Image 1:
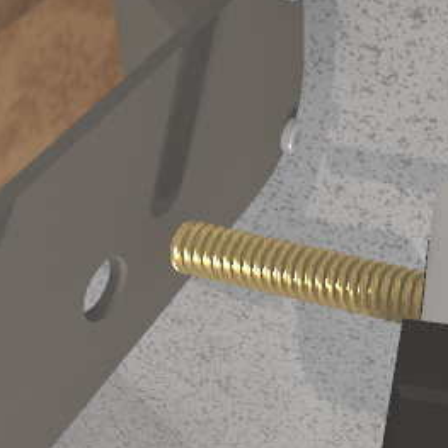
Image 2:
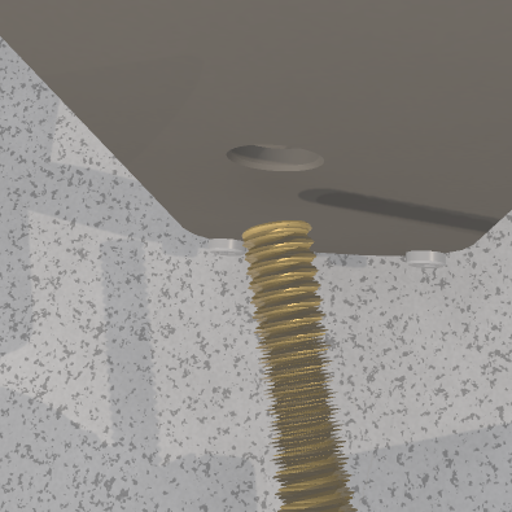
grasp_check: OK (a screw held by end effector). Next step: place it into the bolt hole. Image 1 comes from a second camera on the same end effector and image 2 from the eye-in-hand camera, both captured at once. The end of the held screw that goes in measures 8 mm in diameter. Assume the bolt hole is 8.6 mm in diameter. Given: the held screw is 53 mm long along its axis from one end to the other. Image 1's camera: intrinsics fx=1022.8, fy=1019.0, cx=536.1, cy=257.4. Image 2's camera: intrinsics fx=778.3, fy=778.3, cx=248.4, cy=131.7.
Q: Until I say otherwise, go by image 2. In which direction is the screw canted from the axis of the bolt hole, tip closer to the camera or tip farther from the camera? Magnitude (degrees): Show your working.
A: If it were straight, the screw would be seen about 80° from end-on
It's seen about 78° from end-on
Its back end leans 80 - 78 = 2° closer to the camera, so its tip points farther from the camera
Answer: farther, 2°
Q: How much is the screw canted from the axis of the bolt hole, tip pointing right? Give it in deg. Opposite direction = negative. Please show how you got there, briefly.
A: Tip at [276, 228]
20 mm back along its center line: [303, 419]
If it were straight, that would be at [263, 420]
The difference has a component of 40.2 px right
At about 9.76 px/mm, that's 40.2 / 9.76 = 4.1 mm
Its back end leans asin(4.1 / 20) = 12° that way, so its tip points left
Answer: -12
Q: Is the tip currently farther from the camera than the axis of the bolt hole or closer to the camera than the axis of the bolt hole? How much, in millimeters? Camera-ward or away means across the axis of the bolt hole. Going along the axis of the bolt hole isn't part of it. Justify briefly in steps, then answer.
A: Image 2: tip at [276, 228], bolt hole at [275, 158]
Image 1: tip at [185, 246], bolt hole at [105, 289]
Let g be the gap along the axis, d the offset away from image 2's camera, and s the offset to the right in image 2
s ≈ 0.6 mm
In image 2 it looks 7.7 mm out along the axis: 0.96 g + 0.26 d = 7.7
In image 1 it looks -9.7 mm across the axis (down is positive): -0.78 d - 0.63 s = -9.7
Solving: g = 4.8 mm, d = 12.0 mm
Answer: farther, 12.0 mm
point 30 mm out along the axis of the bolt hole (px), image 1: [308, 364]
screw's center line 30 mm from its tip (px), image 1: [374, 288]
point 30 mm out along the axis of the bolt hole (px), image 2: [252, 492]
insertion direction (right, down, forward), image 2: [0.08, -0.95, 0.29]
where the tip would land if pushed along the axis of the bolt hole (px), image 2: [278, 187]
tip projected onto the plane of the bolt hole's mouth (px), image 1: [155, 235]
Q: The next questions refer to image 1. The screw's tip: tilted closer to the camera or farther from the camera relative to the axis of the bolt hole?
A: farther
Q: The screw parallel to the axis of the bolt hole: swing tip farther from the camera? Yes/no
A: no
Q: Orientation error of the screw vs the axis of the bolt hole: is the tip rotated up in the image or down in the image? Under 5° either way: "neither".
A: down
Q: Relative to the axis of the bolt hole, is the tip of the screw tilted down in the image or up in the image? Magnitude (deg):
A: down, 6°
